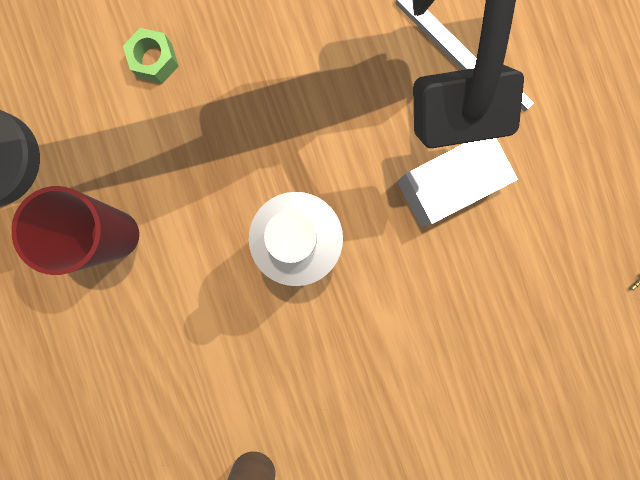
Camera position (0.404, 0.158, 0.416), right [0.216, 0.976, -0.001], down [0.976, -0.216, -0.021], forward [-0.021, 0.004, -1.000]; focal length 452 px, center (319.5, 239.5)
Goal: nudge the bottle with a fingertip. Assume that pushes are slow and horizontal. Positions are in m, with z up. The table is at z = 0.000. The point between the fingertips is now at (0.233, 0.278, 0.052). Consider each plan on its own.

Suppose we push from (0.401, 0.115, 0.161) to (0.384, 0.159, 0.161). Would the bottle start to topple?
Yes.

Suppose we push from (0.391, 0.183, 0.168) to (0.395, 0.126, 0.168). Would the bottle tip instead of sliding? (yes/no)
yes

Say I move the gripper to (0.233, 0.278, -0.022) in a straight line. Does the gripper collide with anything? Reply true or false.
true
